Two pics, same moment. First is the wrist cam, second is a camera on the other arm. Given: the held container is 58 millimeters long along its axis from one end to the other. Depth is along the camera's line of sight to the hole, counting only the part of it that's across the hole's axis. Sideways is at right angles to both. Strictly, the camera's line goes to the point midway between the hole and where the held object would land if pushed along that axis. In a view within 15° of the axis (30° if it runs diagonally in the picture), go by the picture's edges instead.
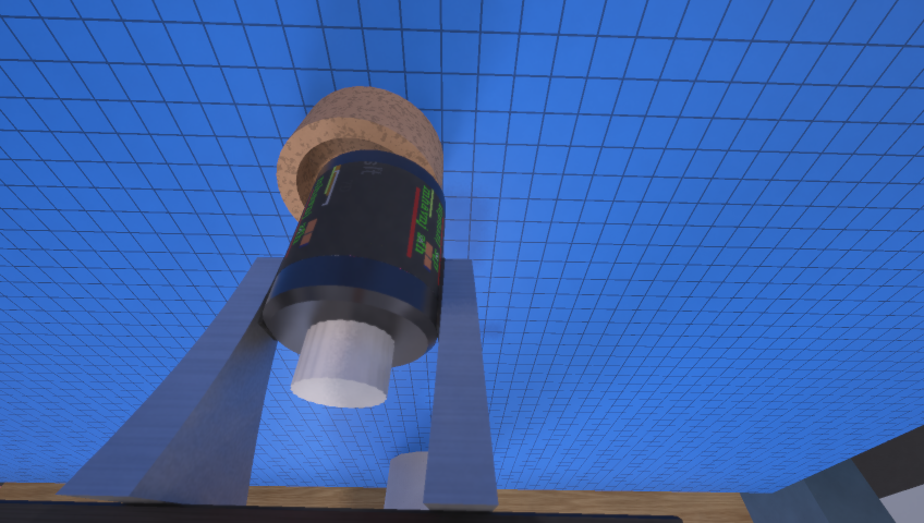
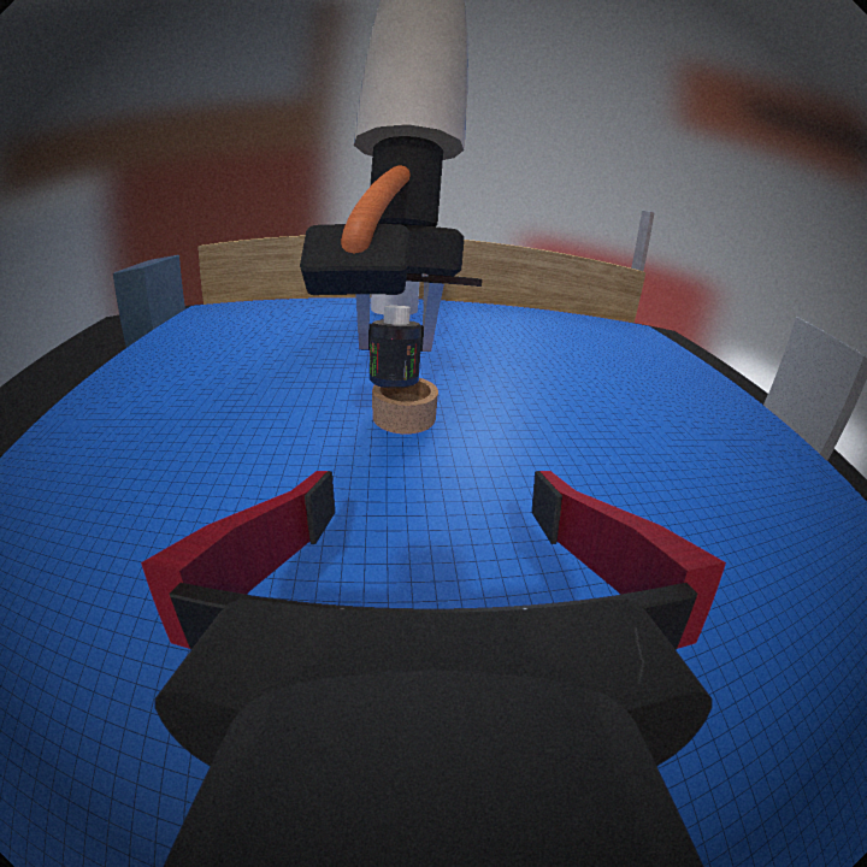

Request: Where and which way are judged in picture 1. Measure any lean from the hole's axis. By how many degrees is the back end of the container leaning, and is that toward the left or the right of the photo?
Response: 3°, toward the right.

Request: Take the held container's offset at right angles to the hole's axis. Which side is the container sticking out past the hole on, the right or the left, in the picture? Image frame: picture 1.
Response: right

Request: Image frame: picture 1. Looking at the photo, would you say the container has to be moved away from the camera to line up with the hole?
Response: Yes

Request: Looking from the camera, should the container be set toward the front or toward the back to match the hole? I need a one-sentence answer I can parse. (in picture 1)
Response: It should be set toward the back.

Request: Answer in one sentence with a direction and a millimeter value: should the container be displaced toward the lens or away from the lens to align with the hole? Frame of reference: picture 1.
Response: It should be displaced 9 mm away from the lens.

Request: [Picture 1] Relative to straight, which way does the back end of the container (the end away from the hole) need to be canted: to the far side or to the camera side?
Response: Camera side

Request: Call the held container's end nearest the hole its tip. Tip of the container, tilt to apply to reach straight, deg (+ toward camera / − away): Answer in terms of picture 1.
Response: -8°

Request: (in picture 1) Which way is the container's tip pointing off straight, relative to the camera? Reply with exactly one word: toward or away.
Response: toward
